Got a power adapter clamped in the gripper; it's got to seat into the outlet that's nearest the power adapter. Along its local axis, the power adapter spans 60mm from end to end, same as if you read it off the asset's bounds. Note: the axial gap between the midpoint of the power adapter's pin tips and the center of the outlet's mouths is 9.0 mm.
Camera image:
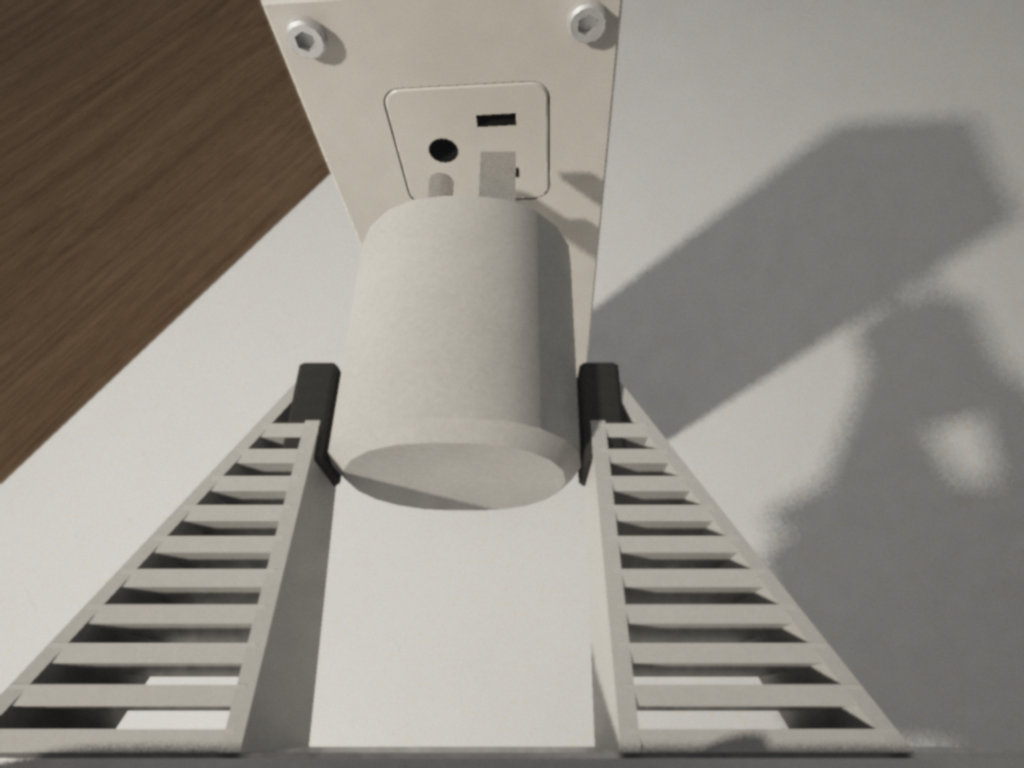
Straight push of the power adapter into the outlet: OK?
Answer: Not yet. Turn the power adapter 3 degrees counterclockwise, as seen from its back end. Then push it straight in.
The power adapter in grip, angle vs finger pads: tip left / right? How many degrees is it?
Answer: 0 degrees
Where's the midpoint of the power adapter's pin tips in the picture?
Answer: (472, 180)
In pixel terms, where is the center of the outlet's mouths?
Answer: (473, 149)
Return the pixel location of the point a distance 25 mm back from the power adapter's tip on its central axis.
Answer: (466, 285)
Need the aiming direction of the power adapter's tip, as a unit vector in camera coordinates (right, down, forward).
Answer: [0.00, -0.88, 0.48]
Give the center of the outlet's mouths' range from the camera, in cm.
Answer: 12.9 cm
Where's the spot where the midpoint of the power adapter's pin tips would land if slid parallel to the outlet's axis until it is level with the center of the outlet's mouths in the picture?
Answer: (473, 148)
